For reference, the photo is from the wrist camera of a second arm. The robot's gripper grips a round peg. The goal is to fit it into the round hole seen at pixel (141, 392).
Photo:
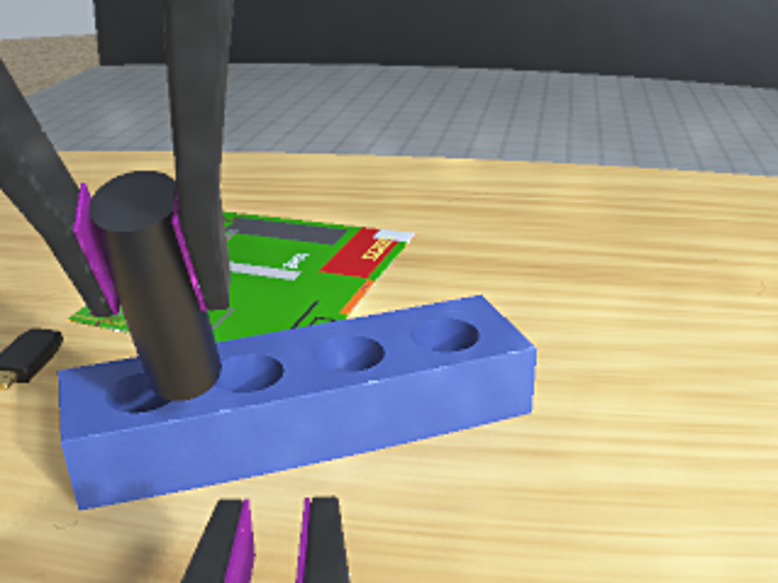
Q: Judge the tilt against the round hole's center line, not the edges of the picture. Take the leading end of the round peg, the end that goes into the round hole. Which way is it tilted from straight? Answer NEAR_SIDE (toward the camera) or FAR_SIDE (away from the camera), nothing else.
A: FAR_SIDE
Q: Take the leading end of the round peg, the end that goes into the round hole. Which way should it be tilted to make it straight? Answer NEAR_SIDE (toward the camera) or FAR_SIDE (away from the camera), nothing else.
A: NEAR_SIDE
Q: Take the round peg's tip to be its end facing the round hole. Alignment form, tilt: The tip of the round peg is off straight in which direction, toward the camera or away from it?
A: The tip is off straight by 19.7° away from the camera.
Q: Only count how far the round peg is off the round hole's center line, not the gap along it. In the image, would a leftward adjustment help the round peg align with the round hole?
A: Yes
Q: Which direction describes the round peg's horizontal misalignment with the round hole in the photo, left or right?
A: Right
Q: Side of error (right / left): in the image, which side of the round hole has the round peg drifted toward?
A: Right
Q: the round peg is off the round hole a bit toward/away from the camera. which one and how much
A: toward, 15.3 mm
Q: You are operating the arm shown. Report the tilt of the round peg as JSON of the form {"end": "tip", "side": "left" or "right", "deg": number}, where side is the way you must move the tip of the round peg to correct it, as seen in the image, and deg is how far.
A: {"end": "tip", "side": "left", "deg": 6.3}
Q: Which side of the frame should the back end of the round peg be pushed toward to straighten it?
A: Right
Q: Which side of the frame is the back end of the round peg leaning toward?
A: Left
